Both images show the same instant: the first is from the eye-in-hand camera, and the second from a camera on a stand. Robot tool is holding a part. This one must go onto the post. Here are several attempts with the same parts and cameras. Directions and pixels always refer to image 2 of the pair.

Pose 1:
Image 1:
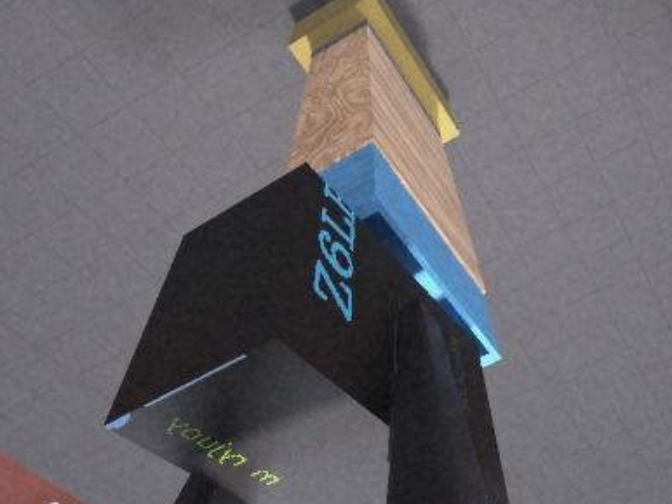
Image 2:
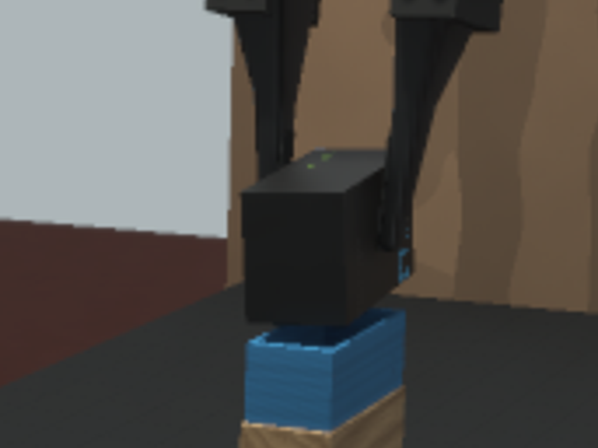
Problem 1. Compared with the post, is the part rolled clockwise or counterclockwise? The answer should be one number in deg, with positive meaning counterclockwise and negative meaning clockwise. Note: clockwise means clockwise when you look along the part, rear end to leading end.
2
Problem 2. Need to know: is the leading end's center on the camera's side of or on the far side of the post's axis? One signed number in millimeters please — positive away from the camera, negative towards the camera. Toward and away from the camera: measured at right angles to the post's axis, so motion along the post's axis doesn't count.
14

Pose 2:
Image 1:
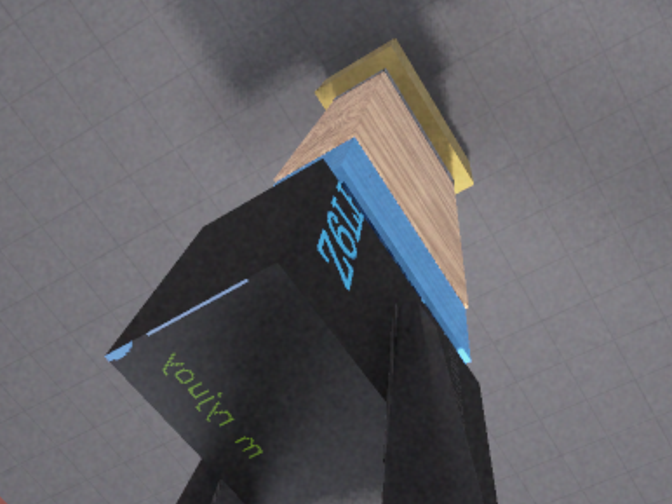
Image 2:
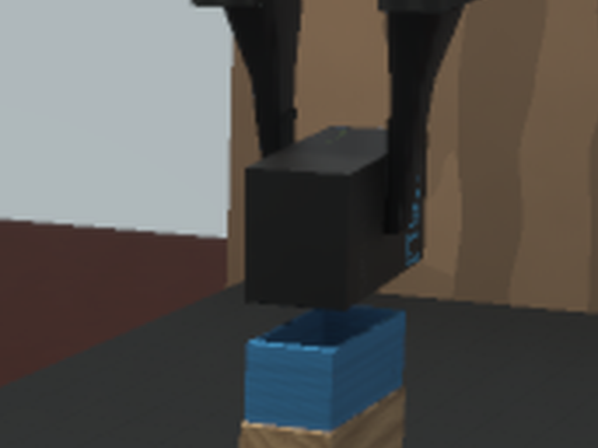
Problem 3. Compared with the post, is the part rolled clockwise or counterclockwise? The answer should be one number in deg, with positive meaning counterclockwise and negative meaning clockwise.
0
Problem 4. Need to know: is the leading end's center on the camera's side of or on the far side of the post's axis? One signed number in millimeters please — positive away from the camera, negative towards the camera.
4

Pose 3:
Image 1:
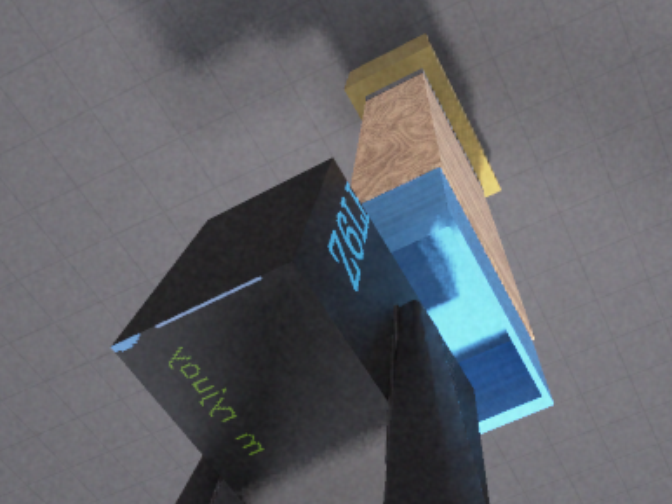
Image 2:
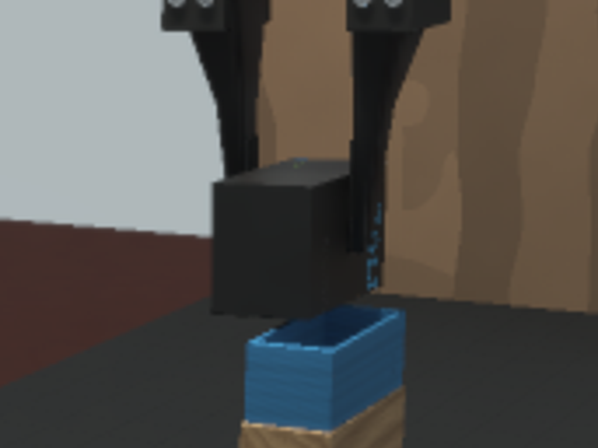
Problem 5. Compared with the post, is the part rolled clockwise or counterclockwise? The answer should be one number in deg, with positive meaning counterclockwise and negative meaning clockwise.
1
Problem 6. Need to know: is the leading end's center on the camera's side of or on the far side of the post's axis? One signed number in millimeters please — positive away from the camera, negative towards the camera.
22
